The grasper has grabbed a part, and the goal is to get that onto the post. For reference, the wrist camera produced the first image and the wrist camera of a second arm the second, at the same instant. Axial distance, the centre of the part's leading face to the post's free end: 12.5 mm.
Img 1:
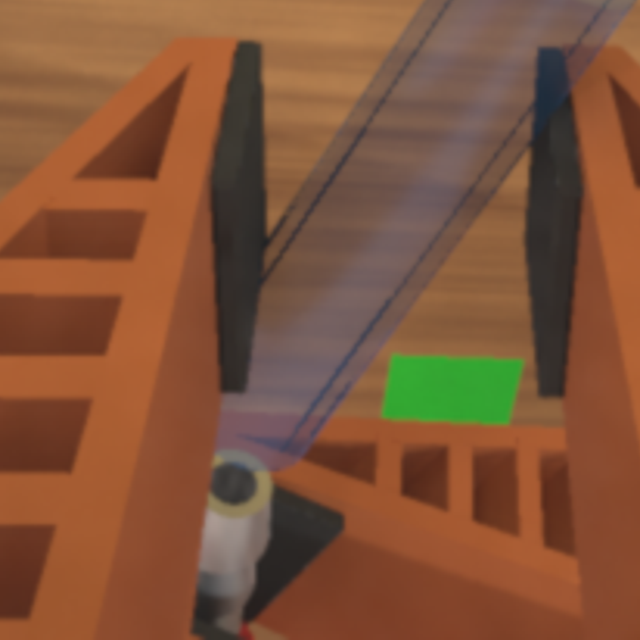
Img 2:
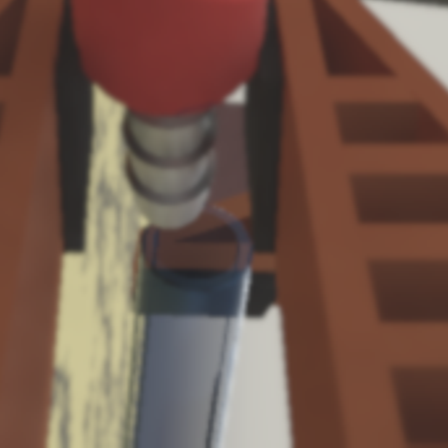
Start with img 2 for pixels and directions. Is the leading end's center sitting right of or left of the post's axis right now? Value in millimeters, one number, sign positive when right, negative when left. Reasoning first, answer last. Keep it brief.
Leading end at (196, 243), post at (169, 195)
Gap along the axis ≈ 12.5 mm
Pushed straight on, it lands at (198, 184)
Its miss has a component of 28.4 px right
Scale that way ≈ 10.53 px/mm
Offset = 28.4 / 10.53 = 2.7 mm
Answer: 2.7

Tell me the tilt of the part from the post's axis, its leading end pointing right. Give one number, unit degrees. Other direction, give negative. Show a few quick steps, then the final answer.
Leading end at (196, 243)
30 mm back along its center line: (174, 424)
If it were straight, that would be at (193, 357)
The difference has a component of 17.8 px left
At about 8.54 px/mm, that's 17.8 / 8.54 = 2.1 mm
Its rear end leans asin(2.1 / 30) = 4° that way, so its leading end points right
Answer: 4

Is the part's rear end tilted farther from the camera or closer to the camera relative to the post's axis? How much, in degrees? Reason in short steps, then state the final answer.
Leading end at (196, 243)
30 mm back along its center line: (174, 424)
If it were straight, that would be at (193, 357)
The difference has a component of 71.4 px closer to the camera
At about 8.83 px/mm, that's 71.4 / 8.83 = 8.1 mm
Its rear end leans asin(8.1 / 30) = 16° that way, so its leading end points farther from the camera
Answer: Closer, 16°

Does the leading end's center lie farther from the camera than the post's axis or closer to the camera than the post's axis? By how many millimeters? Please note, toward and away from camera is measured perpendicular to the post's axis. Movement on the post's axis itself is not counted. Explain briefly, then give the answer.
Img 2: leading end at (196, 243), post at (169, 195)
Img 1: leading end at (243, 409), post at (233, 483)
Let g be the gap along the axis, d the offset away from img 2's camera, and s the offset to the right in img 2
s ≈ 2.7 mm
In img 2 it looks 4.8 mm out along the axis: 0.46 g - 0.89 d + 0.02 s = 4.8
In img 1 it looks 5.3 mm out along the axis: 0.6 g - 0.1 d - 0.79 s = 5.3
Solving: g = 12.6 mm, d = 1.2 mm
Answer: Farther, 1.2 mm
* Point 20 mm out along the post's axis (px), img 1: (279, 318)
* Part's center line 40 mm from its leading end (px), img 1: (509, 27)
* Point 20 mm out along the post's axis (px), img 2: (170, 286)
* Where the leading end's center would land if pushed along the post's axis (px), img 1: (215, 509)
